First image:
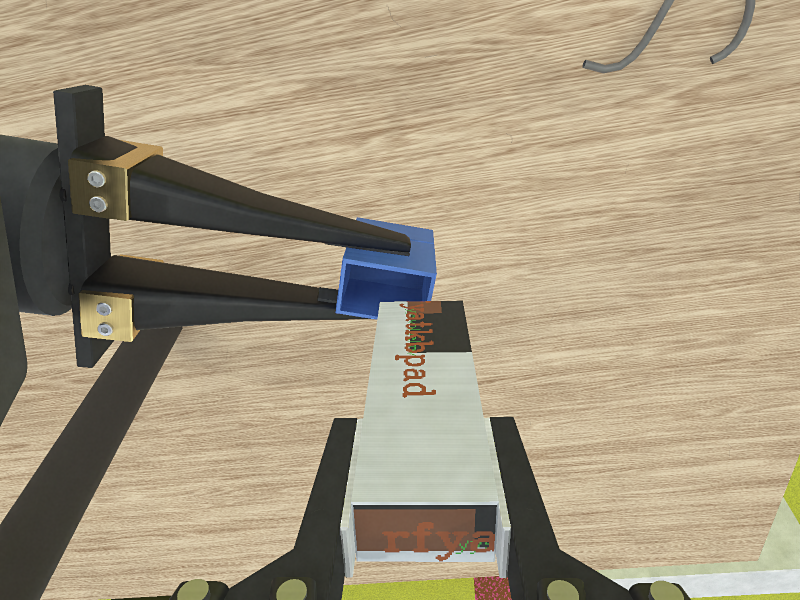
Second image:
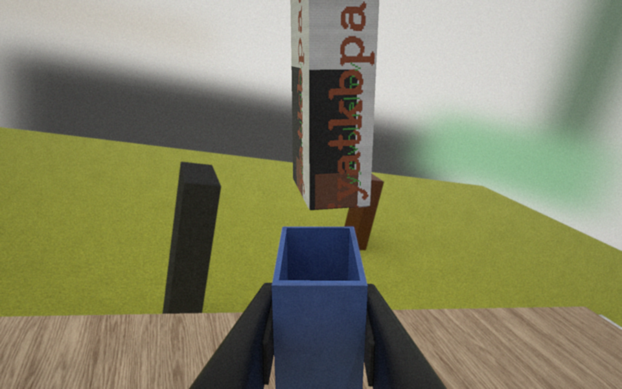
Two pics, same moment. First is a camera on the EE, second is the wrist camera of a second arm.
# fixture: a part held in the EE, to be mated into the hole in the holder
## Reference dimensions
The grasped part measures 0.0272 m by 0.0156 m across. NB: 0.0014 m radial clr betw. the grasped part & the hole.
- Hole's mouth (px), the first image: (385, 294)
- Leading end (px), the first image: (421, 321)
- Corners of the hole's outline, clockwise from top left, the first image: (346, 263), (431, 277), (422, 323), (339, 310)
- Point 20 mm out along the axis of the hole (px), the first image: (381, 320)
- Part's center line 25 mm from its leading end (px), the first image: (422, 360)
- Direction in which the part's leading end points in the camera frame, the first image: [0.03, -0.42, 0.91]
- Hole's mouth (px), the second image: (318, 250)
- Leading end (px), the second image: (327, 192)
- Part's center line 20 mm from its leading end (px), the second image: (328, 120)
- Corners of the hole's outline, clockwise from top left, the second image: (286, 227), (349, 228), (360, 280), (278, 280)
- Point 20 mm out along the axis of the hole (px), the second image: (319, 176)
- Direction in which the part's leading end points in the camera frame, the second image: [0.00, 0.95, 0.32]
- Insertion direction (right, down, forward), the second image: [0.00, 0.95, 0.32]
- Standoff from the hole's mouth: 11.6 mm
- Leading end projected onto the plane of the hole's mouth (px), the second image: (327, 230)
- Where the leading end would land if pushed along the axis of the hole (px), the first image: (421, 306)
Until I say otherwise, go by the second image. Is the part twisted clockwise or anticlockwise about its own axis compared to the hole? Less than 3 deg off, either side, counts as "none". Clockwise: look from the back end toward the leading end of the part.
Anticlockwise
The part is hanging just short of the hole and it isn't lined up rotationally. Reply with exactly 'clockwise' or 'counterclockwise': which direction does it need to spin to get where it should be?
clockwise
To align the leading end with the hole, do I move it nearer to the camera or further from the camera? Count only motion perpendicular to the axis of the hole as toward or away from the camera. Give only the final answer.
Nearer
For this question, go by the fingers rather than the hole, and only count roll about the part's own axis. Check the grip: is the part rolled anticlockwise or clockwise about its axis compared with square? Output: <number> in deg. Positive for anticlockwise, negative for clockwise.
0
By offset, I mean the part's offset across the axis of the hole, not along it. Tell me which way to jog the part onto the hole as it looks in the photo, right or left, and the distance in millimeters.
Left, 2.3 millimeters
